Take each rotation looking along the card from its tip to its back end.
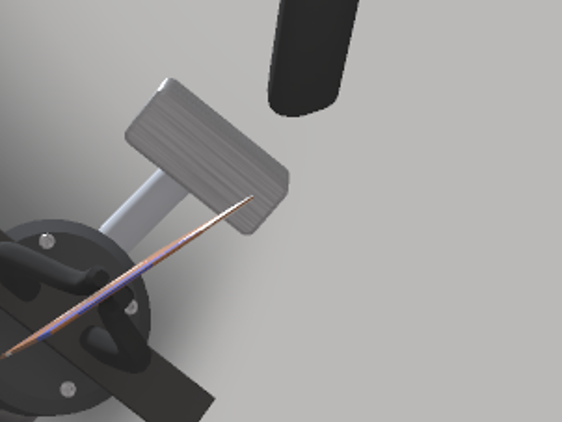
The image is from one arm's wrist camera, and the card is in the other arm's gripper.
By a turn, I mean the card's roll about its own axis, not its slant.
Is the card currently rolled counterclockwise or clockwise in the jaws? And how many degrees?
19° clockwise
